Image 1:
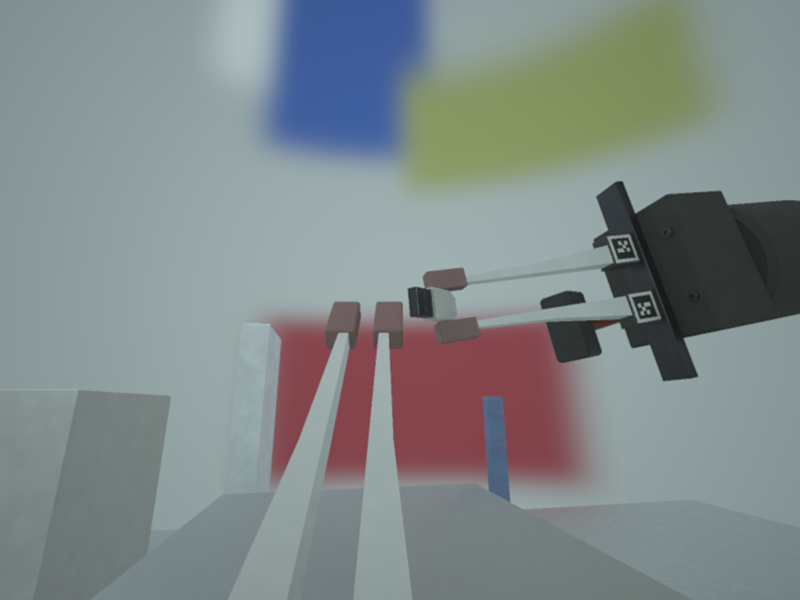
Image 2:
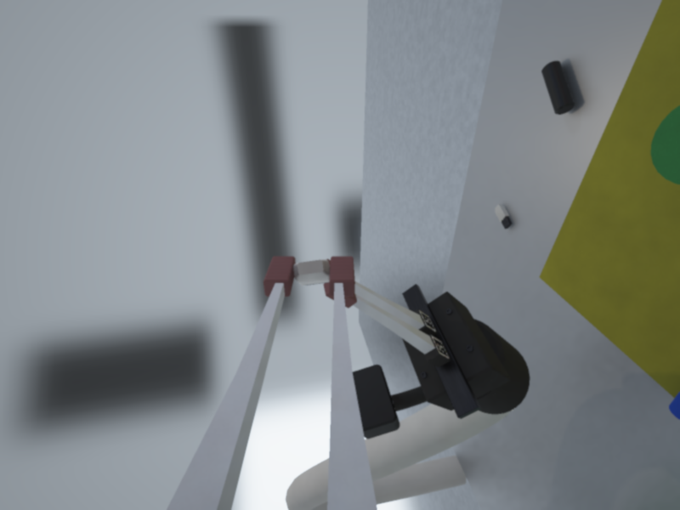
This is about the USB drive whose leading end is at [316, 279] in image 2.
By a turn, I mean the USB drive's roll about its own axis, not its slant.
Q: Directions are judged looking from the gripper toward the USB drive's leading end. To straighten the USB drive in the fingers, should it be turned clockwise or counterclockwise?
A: clockwise
